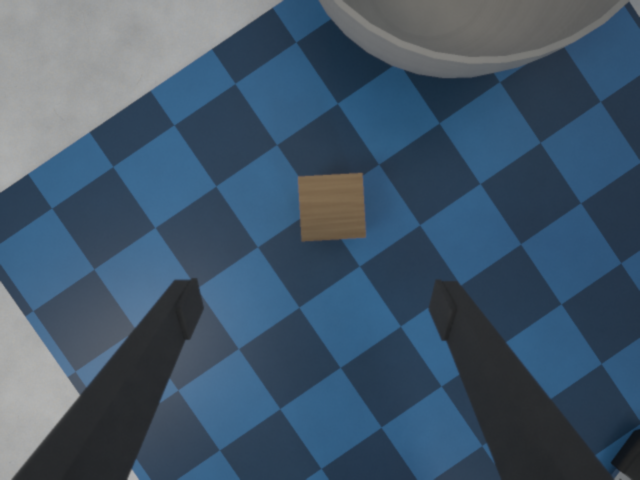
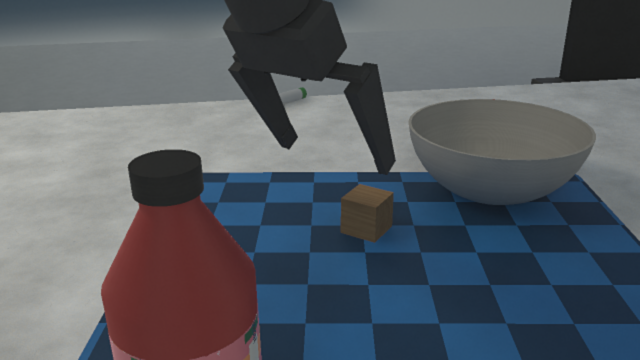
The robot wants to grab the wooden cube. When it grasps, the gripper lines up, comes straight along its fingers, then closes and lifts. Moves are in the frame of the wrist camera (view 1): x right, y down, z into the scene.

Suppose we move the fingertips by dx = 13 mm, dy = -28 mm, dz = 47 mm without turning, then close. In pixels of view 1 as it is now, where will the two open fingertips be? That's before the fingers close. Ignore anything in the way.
(256, 228) and (425, 229)

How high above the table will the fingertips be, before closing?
43 mm

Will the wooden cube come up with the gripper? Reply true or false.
false
